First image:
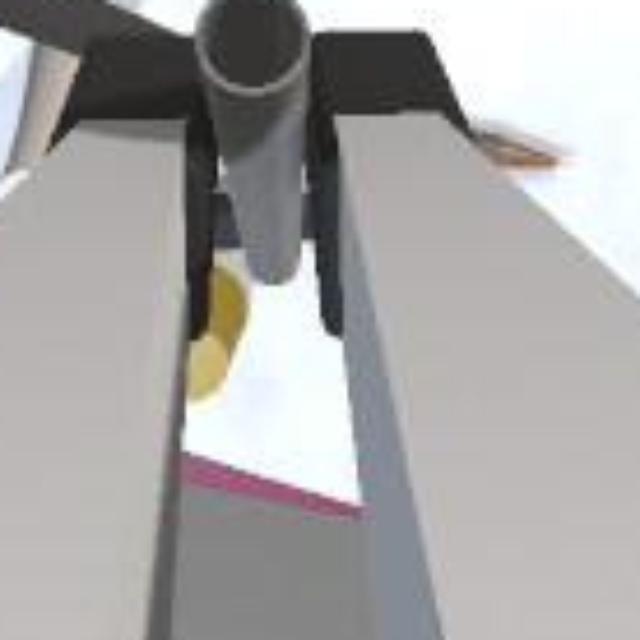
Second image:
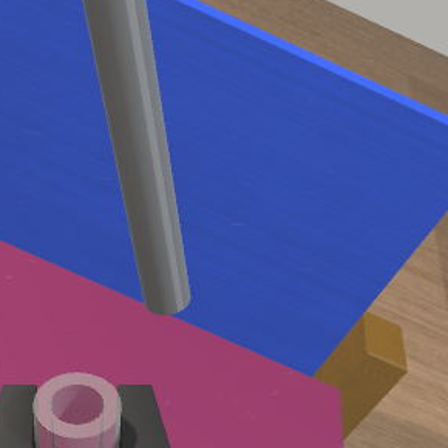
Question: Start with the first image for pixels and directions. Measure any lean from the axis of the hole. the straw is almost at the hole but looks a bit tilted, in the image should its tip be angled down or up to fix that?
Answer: its tip should be angled up.

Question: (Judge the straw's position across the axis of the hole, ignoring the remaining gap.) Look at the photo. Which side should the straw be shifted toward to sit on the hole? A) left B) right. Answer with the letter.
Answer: A

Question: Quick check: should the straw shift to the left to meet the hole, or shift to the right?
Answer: It should shift to the left.

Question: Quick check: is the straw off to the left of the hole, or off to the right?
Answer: It's off to the right.

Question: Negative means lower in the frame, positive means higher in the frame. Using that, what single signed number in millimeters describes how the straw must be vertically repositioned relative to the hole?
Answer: +12.9 mm

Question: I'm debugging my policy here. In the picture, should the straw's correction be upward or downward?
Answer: Upward

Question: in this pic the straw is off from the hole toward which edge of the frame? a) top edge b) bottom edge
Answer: b
